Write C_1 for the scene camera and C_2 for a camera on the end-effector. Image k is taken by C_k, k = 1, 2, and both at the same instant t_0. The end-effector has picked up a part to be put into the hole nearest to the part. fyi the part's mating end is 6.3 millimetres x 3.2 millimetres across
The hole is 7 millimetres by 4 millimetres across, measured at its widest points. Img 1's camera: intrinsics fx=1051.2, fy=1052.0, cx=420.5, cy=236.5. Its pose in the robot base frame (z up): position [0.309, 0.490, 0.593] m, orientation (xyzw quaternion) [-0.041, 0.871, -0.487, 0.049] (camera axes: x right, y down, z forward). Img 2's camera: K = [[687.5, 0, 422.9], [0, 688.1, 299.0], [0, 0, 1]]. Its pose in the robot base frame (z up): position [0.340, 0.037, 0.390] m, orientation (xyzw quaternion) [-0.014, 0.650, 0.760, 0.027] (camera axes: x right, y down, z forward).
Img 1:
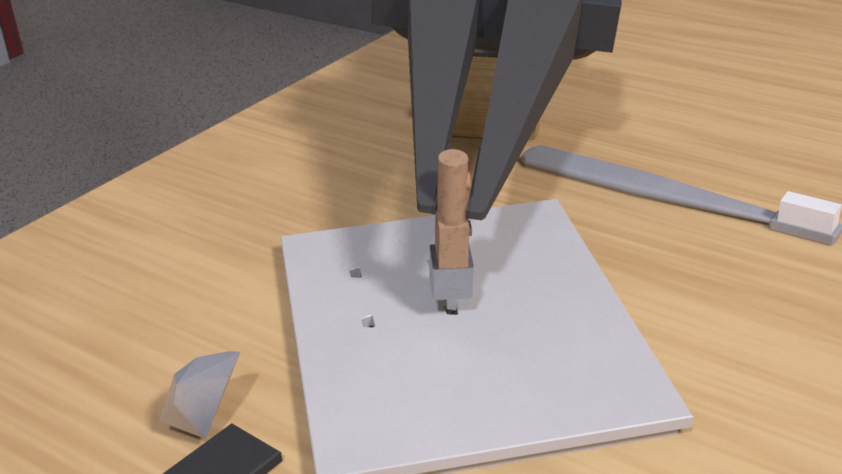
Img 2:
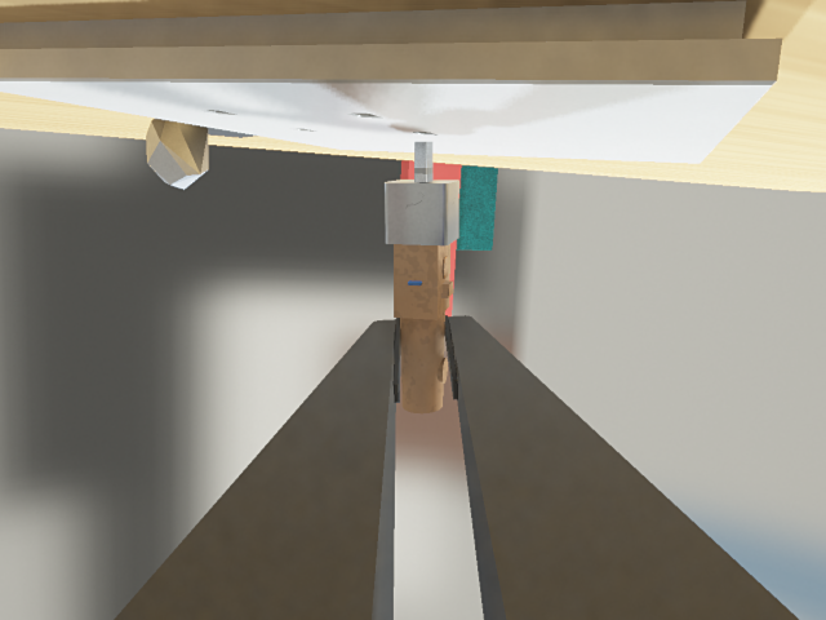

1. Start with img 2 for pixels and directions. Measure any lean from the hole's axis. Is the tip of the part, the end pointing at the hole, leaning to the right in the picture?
No

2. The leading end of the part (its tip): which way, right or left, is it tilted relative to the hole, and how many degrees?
Left, 3°

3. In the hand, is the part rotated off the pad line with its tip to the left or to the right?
Right

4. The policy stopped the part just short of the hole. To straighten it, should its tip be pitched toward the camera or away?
Its tip should be pitched away from the camera.

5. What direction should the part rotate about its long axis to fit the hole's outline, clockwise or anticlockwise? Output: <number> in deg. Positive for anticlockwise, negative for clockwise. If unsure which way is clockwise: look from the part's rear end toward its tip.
6
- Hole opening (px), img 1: (450, 309)
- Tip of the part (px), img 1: (450, 305)
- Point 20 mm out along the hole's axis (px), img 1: (449, 261)
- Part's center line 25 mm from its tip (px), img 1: (451, 247)
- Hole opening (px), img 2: (424, 133)
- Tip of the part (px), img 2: (423, 141)
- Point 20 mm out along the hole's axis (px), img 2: (419, 226)
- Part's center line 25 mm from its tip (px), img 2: (422, 256)
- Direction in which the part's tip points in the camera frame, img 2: [0.00, -0.98, -0.21]
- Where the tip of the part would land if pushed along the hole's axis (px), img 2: (423, 133)
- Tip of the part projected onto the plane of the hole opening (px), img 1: (450, 309)

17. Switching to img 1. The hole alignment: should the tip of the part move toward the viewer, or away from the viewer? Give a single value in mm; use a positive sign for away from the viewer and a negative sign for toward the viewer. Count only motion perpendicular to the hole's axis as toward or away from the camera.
-0.2
